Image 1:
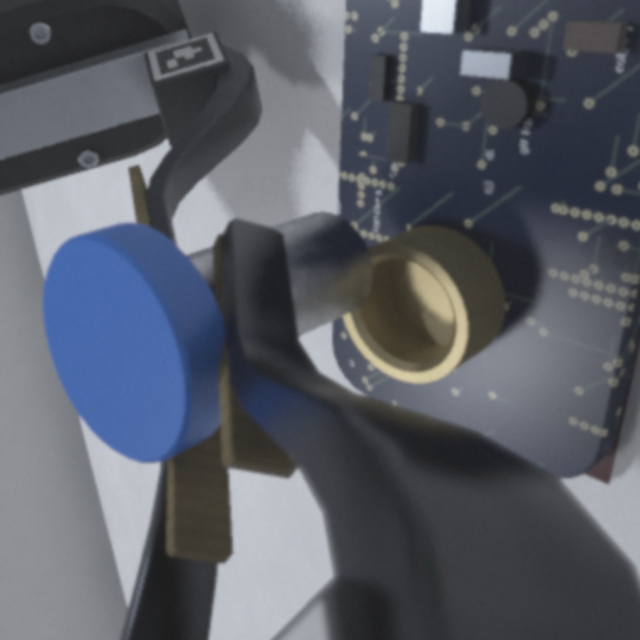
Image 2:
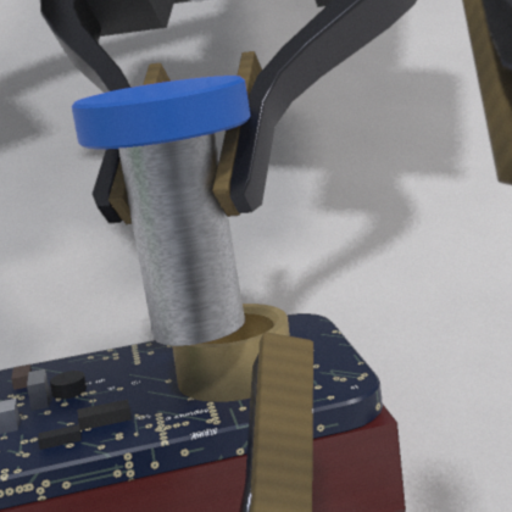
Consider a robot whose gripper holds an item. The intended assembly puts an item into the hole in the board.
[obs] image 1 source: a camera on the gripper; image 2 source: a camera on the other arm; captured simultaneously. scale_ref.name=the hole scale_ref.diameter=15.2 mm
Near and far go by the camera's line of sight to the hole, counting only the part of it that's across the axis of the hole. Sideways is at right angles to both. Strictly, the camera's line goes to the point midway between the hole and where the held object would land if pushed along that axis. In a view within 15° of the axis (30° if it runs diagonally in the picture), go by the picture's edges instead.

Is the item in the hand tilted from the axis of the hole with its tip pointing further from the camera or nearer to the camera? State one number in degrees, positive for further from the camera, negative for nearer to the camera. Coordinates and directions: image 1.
2

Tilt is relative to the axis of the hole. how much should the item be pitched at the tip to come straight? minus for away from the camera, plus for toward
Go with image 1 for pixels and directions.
+2°

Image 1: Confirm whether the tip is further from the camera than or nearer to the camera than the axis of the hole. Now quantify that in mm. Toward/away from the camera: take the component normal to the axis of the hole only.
further, 3.8 mm

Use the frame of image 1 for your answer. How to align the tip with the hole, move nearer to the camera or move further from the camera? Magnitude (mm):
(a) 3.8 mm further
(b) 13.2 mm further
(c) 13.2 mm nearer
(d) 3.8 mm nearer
d

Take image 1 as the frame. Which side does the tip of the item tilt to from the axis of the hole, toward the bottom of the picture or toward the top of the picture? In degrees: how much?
down, 1 degree

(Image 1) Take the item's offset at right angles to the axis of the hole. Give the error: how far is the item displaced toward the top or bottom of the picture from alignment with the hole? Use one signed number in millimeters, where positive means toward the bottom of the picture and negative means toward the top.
-10.4 mm
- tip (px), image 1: (328, 263)
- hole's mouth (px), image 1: (399, 313)
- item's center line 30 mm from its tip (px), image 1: (165, 328)
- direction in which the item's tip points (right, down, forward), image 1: [0.75, -0.26, 0.61]
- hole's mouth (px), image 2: (229, 324)
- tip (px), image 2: (198, 326)
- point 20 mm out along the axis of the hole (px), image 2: (214, 212)
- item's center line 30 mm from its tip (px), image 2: (167, 143)
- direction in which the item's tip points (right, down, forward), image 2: [0.14, 0.97, 0.18]
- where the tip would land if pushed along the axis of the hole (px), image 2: (202, 350)
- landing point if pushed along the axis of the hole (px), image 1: (346, 255)

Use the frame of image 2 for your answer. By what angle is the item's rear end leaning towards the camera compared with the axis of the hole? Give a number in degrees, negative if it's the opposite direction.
-1
